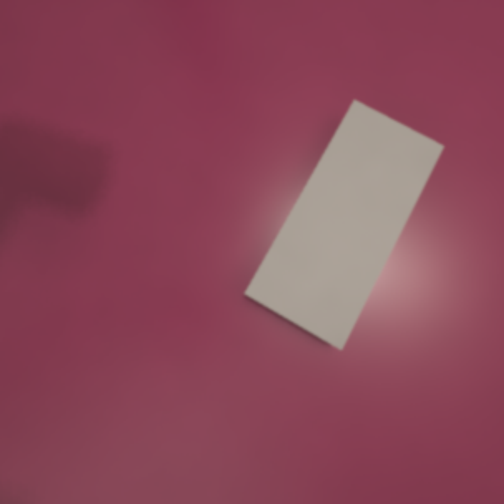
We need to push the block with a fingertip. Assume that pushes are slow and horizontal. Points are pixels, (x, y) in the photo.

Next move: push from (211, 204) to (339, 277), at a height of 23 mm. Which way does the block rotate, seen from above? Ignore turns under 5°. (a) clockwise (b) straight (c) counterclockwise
c
